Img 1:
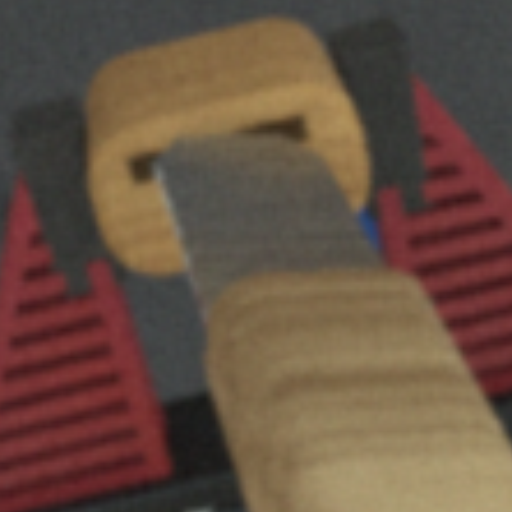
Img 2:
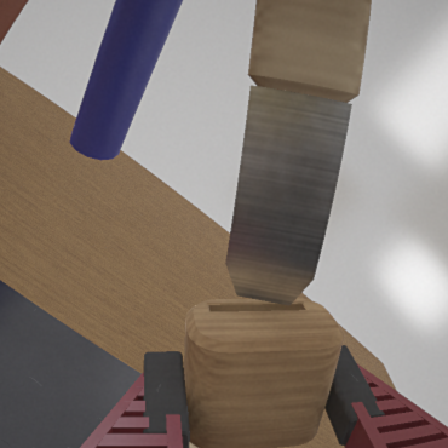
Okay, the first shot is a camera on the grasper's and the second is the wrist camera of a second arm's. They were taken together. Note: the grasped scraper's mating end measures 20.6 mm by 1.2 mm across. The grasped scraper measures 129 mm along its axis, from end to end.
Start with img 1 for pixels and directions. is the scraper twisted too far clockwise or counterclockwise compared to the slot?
clockwise

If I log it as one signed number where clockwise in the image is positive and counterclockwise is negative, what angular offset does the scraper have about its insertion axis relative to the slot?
15°

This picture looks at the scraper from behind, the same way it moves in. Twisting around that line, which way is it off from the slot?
Clockwise.

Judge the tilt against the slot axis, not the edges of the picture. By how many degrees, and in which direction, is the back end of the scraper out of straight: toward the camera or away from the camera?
4°, away from the camera

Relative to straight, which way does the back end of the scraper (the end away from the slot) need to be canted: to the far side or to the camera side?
Camera side

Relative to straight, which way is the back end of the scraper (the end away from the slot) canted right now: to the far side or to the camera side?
Far side

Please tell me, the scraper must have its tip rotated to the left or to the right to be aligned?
To the right.

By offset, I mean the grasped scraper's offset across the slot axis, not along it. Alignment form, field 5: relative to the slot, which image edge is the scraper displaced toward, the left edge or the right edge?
Right edge

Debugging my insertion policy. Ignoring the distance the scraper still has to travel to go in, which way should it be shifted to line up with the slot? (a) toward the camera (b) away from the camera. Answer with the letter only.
b

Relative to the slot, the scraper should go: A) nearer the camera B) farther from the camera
B

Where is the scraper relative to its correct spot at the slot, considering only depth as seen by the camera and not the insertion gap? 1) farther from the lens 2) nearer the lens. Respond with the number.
2
